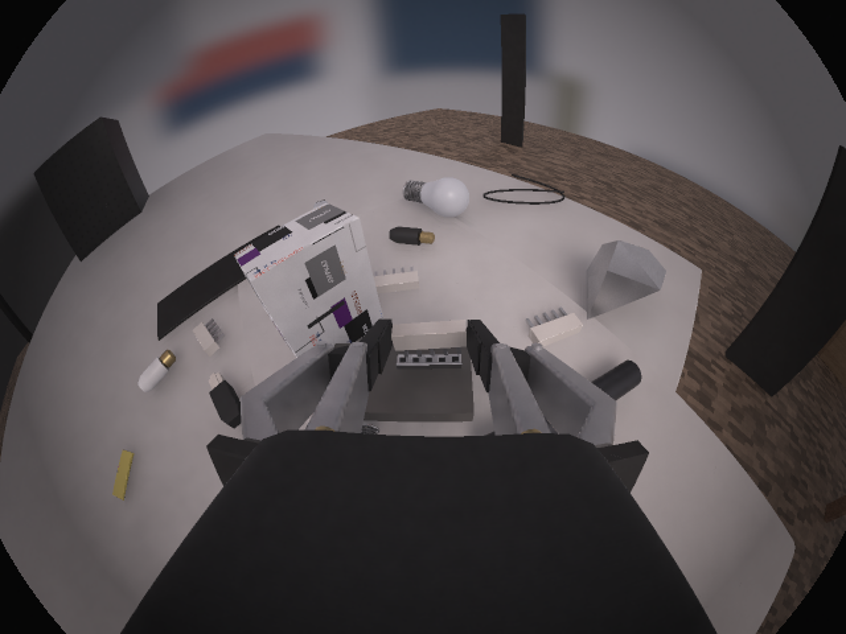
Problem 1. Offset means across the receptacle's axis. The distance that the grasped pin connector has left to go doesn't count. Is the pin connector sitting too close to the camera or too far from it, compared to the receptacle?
Too far
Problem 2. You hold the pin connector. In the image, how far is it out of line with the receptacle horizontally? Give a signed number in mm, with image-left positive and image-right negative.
-3 mm
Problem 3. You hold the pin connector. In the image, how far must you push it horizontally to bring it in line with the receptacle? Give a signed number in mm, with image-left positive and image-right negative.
+3 mm
